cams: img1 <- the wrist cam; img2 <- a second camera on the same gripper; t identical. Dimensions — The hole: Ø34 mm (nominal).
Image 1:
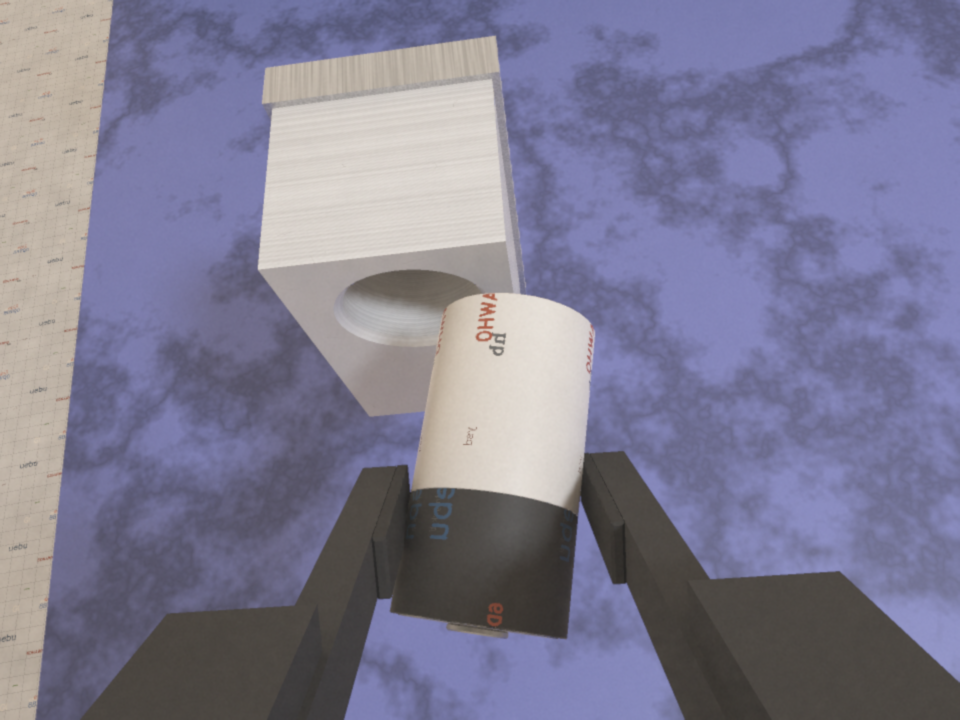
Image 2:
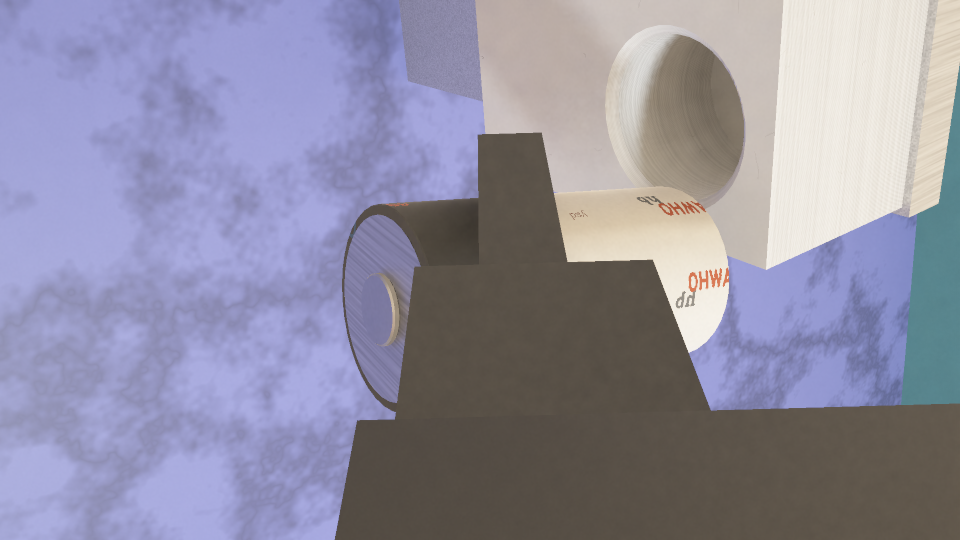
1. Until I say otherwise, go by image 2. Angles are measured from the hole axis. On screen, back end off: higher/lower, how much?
Higher, 11°

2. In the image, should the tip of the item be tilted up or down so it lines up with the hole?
up

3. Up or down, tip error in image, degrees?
Down 11°

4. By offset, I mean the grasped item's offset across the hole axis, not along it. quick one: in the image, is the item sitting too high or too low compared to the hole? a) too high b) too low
b

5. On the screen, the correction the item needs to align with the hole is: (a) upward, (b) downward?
(a) upward

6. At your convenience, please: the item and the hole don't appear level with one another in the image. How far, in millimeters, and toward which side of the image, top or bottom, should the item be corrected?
Toward the top, 27.5 mm

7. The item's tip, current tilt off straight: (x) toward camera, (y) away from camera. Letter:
y
